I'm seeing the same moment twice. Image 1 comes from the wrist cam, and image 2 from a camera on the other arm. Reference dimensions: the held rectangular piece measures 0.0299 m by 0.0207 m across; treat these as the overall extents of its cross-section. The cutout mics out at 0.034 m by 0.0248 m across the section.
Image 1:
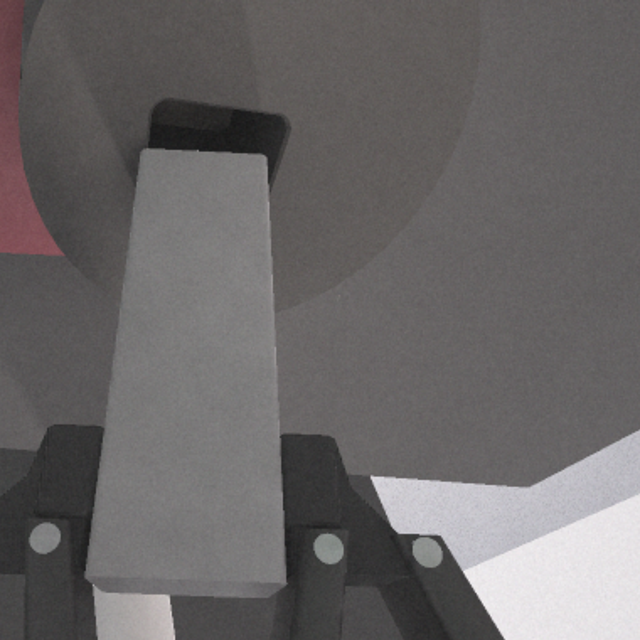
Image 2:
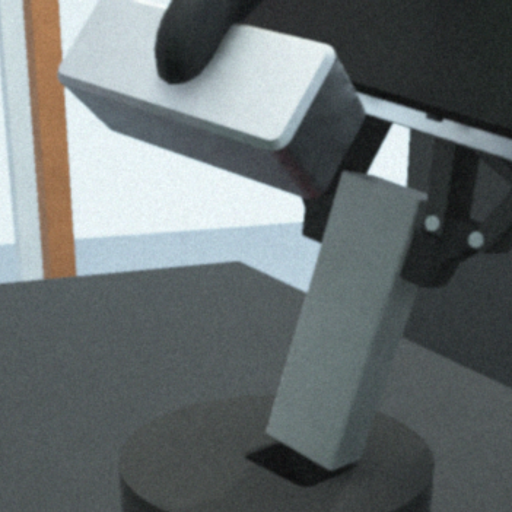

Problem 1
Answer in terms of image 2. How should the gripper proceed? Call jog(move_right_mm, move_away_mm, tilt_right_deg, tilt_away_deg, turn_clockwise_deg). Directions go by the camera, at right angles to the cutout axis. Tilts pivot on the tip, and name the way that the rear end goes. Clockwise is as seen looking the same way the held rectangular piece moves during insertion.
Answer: jog(-5.4, -0.6, -15, 0, 10)
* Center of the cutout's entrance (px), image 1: [214, 161]
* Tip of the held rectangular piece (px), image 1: [202, 189]
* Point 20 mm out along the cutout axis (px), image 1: [231, 206]
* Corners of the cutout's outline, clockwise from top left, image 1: [154, 99], [292, 118], [261, 210], [142, 200]
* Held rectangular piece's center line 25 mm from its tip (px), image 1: [199, 264]
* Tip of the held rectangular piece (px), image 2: [313, 444]
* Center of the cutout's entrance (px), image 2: [297, 460]
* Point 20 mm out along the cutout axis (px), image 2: [298, 408]
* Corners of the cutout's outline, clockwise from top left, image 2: [240, 454], [290, 436], [356, 466], [305, 487]
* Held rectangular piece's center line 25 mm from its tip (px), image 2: [333, 381]
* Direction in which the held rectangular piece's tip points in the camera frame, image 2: [-0.27, 0.91, 0.31]
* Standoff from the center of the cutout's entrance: 6 mm
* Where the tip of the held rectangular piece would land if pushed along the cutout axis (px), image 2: [312, 460]
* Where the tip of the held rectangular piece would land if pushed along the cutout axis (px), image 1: [198, 175]
